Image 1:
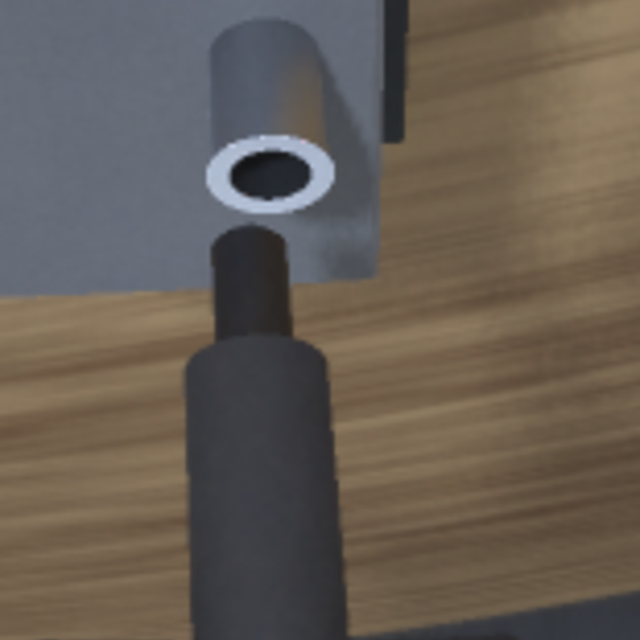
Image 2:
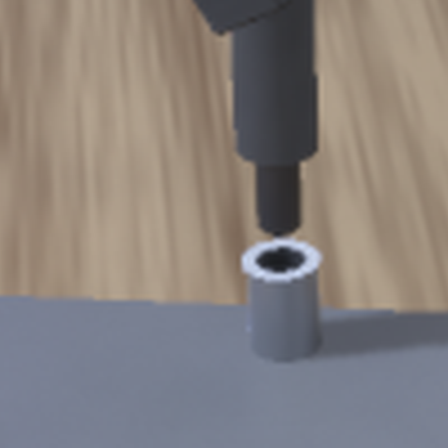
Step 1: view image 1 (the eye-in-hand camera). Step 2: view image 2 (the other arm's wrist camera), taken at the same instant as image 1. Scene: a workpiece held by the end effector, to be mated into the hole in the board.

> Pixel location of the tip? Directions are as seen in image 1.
[248, 239]
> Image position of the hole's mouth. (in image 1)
[270, 175]
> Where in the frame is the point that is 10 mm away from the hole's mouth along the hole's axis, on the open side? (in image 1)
[275, 286]
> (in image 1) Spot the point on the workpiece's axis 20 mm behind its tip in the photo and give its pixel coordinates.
[262, 487]
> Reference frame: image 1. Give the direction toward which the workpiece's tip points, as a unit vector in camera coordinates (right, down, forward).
[-0.02, -0.73, 0.68]
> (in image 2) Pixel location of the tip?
[279, 228]
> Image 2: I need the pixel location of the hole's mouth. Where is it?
[280, 260]
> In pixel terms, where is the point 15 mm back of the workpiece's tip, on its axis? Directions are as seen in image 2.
[275, 116]
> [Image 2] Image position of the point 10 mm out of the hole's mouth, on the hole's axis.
[276, 187]
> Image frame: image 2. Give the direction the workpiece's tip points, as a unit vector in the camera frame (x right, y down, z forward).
[-0.02, 0.81, 0.59]
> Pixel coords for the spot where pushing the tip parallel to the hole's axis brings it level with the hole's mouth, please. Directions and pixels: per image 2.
[282, 267]
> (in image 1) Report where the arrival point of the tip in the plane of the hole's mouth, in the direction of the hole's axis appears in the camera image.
[246, 180]
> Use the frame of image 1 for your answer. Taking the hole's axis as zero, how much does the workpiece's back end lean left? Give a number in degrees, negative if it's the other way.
-1
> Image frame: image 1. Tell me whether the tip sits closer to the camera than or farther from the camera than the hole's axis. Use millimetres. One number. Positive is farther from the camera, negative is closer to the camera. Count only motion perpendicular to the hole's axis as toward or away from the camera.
0.5
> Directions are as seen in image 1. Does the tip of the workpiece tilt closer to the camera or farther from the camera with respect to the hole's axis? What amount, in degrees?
1° closer
